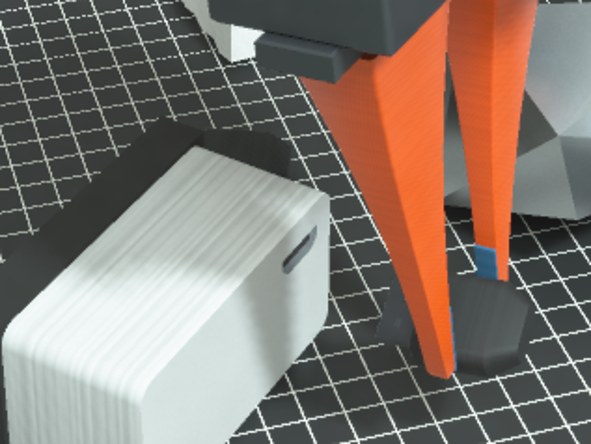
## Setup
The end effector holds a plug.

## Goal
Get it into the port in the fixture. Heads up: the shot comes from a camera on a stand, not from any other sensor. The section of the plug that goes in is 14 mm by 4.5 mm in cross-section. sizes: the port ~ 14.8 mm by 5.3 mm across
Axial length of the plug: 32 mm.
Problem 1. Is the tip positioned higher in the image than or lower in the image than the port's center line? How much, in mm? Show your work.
Tip at (386, 312), port at (299, 252)
Gap along the axis ≈ 23.5 mm
Pushed straight in, it lands at (291, 275)
Its miss has a component of 24.5 px down in the image
Scale that way ≈ 4.64 px/mm
Offset = 24.5 / 4.64 = 5.3 mm
Answer: Lower, 5.3 mm
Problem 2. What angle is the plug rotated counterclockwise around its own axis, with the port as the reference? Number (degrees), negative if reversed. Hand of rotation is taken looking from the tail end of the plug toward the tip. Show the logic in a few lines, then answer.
Across its tip, its midline runs from (377, 341) to (395, 282)
Matched to the port, that would run from (373, 332) to (398, 292)
So it's rolled about 26° counterclockwise
Answer: 26
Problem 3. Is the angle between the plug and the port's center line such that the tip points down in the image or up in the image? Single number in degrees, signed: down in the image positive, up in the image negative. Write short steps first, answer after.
Tip at (386, 312)
30 mm back along its center line: (519, 332)
If it were straight, that would be at (514, 361)
The difference has a component of 29.3 px up in the image
At about 4.89 px/mm, that's 29.3 / 4.89 = 6.0 mm
Its tail end leans asin(6.0 / 30) = 12° that way, so its tip points down in the image
Answer: 12
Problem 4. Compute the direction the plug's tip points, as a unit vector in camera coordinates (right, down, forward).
[-0.90, -0.05, 0.44]
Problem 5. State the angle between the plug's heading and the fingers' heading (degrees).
87°
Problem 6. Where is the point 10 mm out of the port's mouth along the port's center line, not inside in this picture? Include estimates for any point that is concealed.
(339, 267)
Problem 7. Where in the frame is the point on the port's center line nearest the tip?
(394, 288)
